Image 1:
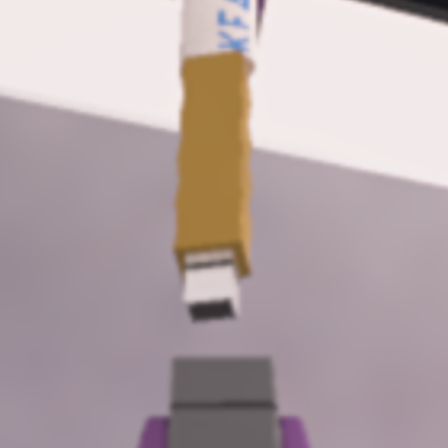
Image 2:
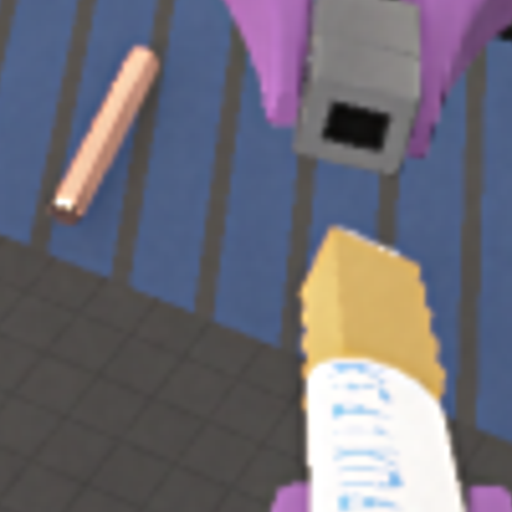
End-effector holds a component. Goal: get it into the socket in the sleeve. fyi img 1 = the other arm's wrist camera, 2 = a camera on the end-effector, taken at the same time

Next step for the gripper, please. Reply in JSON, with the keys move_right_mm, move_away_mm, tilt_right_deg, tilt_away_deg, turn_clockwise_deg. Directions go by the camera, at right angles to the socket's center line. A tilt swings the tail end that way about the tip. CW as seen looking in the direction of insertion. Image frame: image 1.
{"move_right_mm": 1.3, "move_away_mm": -3.0, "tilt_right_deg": -2, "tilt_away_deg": 17, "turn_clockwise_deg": -11}
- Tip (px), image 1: (211, 310)
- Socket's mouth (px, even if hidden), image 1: (222, 389)
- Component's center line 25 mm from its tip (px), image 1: (214, 176)
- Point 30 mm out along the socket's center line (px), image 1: (220, 260)
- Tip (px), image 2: (357, 257)
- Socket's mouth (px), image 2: (356, 126)
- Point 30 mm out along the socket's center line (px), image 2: (351, 272)
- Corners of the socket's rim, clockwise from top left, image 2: (331, 99), (392, 114), (381, 153), (320, 139)
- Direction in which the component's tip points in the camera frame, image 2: [-0.03, -0.37, 0.93]
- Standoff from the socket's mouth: 22 mm
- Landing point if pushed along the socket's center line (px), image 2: (361, 152)
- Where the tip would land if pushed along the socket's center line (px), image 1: (212, 409)
